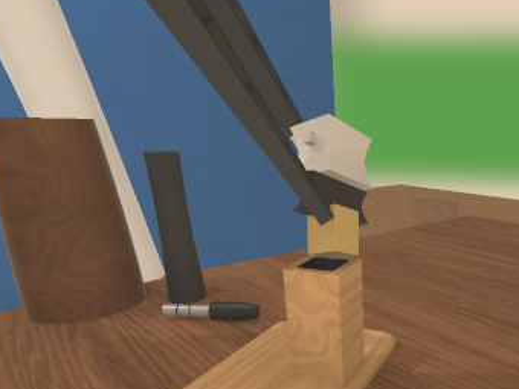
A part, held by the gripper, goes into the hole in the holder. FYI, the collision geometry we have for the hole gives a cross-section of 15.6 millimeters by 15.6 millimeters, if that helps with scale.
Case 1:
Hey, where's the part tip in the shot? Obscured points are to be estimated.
x=333, y=255
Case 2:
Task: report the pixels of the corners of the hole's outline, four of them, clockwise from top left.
x=297, y=267, x=315, y=257, x=348, y=260, x=332, y=270
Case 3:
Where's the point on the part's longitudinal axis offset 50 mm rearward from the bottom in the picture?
x=332, y=136
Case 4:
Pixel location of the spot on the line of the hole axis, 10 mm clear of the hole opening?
x=322, y=240
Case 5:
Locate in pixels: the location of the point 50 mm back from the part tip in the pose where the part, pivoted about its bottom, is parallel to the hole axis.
x=326, y=124
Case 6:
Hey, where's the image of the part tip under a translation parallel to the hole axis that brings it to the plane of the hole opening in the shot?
x=334, y=264
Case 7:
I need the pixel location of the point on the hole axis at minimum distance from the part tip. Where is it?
x=322, y=253
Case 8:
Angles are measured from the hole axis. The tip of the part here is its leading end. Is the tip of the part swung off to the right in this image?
No.
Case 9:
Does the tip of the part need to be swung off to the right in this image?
Yes.
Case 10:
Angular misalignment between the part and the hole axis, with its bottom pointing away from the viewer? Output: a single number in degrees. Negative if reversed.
-24.7
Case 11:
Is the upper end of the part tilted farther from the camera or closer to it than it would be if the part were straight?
farther
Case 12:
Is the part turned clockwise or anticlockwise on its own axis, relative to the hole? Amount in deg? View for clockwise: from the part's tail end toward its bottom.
Clockwise, 13.9°
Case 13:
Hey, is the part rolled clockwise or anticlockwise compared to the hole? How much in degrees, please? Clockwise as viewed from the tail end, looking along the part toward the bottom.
Clockwise, 13.9°
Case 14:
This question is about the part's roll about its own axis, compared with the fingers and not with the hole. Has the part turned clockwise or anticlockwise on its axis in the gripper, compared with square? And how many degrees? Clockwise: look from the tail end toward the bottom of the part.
Clockwise, 32.0°
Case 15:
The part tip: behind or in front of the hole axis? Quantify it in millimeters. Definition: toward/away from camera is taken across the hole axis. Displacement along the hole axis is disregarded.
Can't tell exactly from this view: somewhere between 4.0 mm in front and 6.0 mm behind. I'd look again from closer, or from another side.
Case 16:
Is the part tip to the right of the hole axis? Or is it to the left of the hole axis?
Right
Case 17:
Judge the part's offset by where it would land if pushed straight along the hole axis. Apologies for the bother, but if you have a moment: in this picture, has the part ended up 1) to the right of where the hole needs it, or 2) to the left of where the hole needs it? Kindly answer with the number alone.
1
